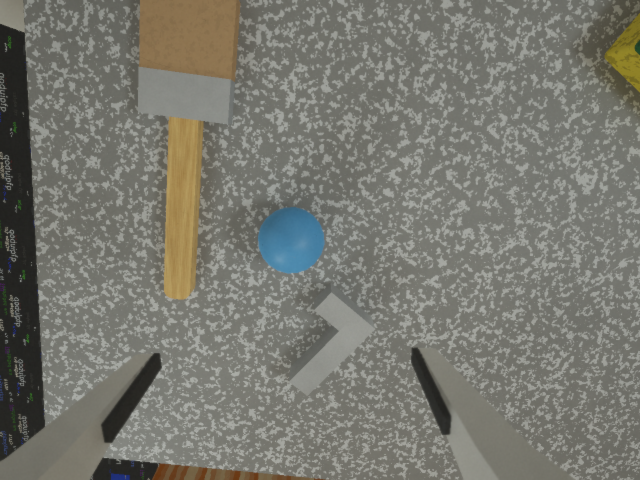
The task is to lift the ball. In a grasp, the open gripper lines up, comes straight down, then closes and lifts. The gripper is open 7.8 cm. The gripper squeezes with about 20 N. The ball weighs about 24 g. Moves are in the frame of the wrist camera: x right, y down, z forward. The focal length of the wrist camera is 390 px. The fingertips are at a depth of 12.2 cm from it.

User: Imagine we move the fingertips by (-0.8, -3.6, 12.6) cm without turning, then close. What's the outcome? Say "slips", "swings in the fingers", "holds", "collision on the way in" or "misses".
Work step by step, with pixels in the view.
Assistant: Open fingertips: (228, 242) and (351, 240)
Their height above the table: 2.5 cm
Way in: clear.
The fingers overlap it by 1.7 cm from their tips.
Width at the pads: 4.0 cm
Once gripped, the pads press on it about 10° from head-on.
Weight: about 24 g
Center of mass: (291, 240), 0.1 cm horizontally from the middle of where it's gripped
The pads can hold that.
Answer: holds

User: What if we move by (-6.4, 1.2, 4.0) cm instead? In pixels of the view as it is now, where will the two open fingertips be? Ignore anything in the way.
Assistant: (47, 358) and (235, 354)

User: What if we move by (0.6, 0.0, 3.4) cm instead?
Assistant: (210, 333) and (406, 329)

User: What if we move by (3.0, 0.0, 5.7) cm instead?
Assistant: (277, 321) and (447, 318)
